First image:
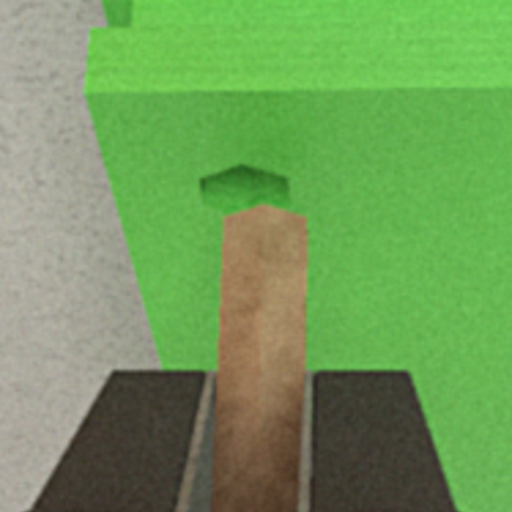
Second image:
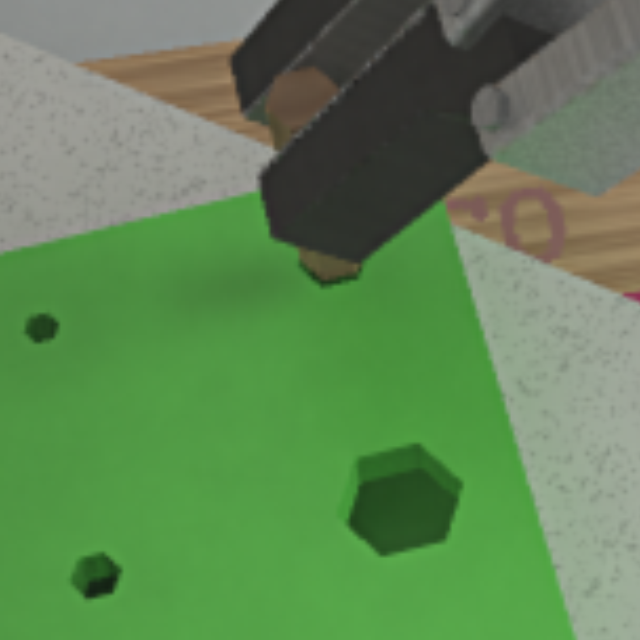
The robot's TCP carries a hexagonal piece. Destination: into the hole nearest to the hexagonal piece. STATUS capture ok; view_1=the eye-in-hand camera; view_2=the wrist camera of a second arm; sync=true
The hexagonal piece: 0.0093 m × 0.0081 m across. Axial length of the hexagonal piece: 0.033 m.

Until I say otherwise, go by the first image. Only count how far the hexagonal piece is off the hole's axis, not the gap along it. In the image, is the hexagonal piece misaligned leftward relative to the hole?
No
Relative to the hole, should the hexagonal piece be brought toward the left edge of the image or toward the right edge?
It should be brought toward the left edge.
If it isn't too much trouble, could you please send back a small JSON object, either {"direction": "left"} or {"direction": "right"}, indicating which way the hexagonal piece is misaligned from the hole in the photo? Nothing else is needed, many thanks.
{"direction": "right"}
